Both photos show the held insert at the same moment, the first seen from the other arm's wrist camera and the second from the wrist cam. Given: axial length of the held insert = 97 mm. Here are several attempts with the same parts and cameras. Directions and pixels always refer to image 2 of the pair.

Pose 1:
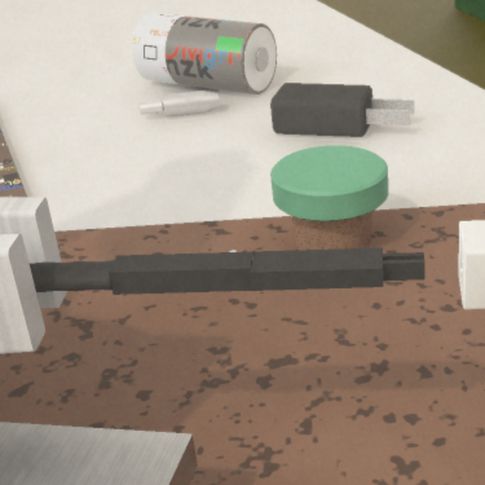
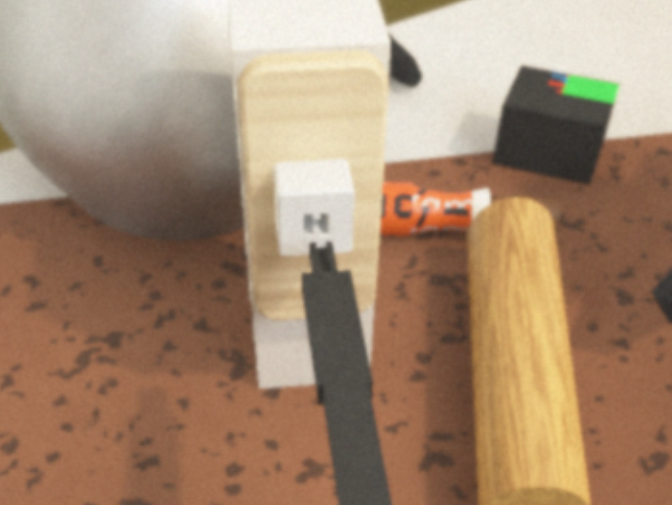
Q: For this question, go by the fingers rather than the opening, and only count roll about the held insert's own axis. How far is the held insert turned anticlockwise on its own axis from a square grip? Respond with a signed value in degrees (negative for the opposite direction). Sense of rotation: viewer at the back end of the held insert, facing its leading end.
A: 0

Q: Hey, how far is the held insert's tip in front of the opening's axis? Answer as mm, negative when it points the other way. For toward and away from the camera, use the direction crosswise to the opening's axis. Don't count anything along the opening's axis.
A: 0

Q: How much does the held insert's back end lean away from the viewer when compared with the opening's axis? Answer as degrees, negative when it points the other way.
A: 0

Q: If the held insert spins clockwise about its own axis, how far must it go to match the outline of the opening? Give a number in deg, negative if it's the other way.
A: 0

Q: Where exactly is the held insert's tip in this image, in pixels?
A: (320, 250)

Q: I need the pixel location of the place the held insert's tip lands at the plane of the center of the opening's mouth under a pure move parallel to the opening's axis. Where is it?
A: (316, 224)

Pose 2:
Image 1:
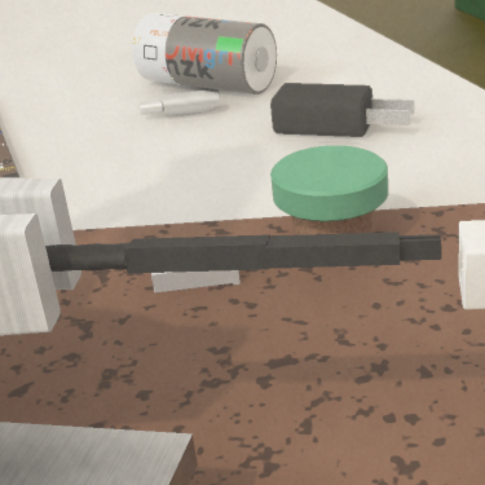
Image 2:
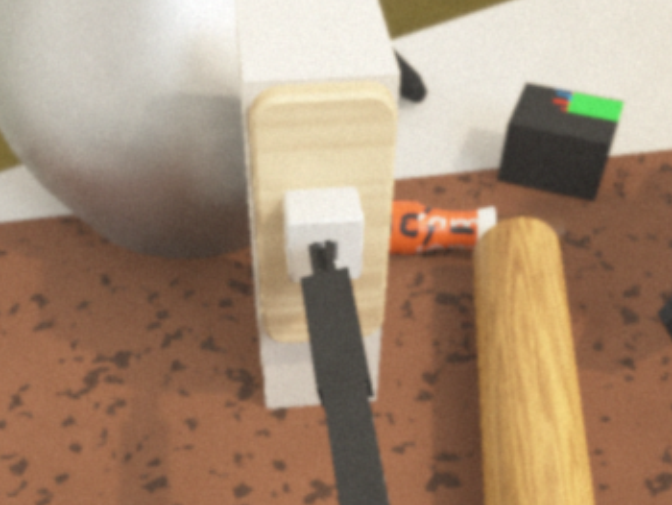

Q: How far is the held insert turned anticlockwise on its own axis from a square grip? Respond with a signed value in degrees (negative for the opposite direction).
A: 12

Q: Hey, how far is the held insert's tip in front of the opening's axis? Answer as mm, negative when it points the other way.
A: 4

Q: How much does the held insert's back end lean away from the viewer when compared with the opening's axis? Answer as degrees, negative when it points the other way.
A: 0

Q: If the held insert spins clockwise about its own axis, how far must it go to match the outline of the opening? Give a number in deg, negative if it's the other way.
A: 12

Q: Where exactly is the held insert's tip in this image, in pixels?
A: (321, 250)

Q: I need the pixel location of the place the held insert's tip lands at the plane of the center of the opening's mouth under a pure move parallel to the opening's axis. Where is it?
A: (318, 236)
